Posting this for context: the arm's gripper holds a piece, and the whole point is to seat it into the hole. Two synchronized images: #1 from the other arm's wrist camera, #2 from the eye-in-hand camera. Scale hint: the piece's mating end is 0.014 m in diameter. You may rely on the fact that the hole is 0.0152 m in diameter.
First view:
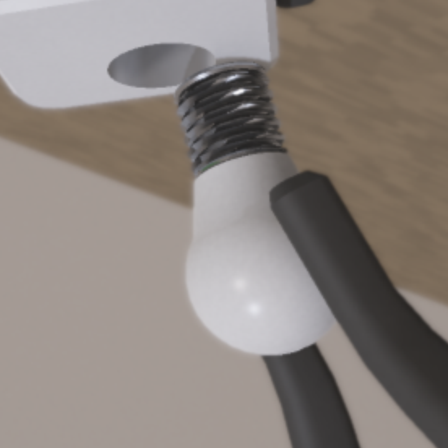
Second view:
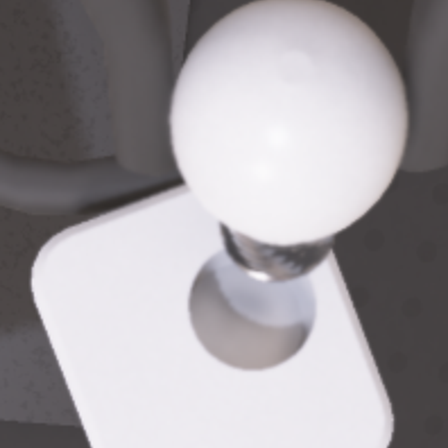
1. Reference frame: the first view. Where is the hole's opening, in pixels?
(161, 66)
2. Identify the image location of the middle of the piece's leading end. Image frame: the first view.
(219, 82)
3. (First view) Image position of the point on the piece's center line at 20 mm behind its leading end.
(253, 213)
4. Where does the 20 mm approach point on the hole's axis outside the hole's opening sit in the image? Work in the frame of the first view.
(171, 204)
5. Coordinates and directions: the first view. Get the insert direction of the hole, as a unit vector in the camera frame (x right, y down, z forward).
[-0.05, -0.98, 0.20]
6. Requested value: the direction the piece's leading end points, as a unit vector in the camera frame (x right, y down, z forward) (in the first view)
[-0.20, -0.95, 0.24]
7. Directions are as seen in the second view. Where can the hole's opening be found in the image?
(252, 306)
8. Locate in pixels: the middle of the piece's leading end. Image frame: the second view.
(276, 226)
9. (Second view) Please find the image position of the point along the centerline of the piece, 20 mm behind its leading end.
(284, 158)
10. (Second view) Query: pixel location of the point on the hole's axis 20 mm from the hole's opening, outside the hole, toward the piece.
(269, 277)
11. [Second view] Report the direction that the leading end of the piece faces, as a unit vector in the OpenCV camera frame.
[-0.01, 0.13, 0.99]
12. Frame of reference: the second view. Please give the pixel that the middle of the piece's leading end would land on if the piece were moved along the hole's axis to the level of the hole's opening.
(275, 228)
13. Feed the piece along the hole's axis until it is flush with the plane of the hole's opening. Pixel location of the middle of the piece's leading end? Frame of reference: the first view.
(218, 75)
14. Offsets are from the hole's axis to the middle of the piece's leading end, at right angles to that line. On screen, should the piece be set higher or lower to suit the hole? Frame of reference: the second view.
lower
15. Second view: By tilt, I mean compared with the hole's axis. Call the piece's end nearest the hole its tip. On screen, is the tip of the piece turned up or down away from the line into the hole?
down
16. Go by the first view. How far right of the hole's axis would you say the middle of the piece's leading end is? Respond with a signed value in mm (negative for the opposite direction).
7.9
